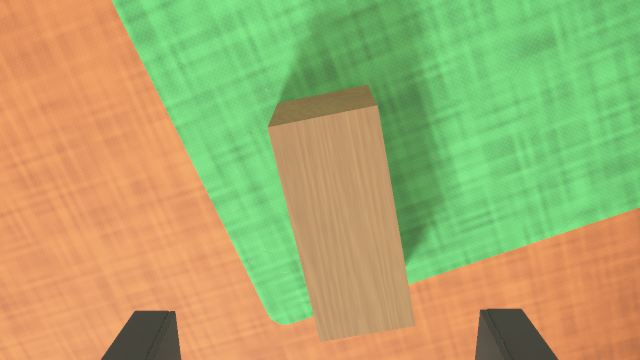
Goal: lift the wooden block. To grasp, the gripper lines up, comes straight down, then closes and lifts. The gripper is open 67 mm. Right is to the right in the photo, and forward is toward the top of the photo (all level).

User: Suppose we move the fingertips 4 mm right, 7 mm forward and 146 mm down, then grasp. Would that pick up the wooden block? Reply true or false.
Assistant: true
